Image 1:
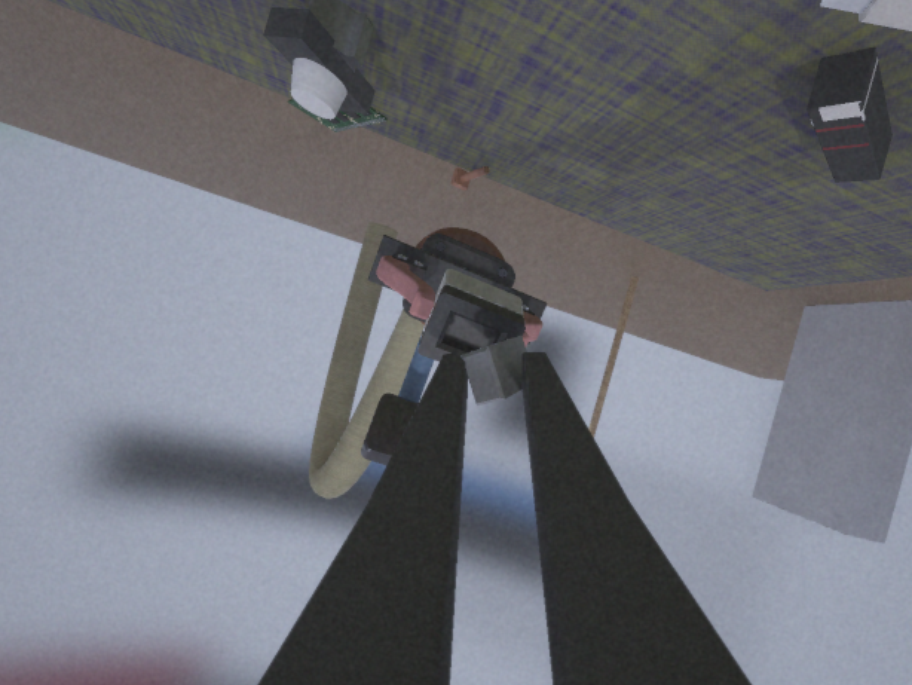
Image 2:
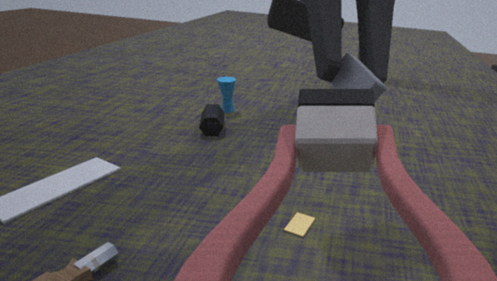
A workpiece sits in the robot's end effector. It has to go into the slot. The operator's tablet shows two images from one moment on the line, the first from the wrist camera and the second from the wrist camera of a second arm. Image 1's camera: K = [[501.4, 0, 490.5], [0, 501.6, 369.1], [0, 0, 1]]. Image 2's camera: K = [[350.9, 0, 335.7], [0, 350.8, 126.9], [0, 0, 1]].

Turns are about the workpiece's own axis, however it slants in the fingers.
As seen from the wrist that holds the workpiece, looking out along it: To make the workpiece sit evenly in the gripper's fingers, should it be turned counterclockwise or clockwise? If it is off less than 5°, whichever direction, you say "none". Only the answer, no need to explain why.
clockwise

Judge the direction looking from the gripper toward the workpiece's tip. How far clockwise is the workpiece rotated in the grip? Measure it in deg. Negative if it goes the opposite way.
-18

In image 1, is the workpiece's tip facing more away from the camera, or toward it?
away
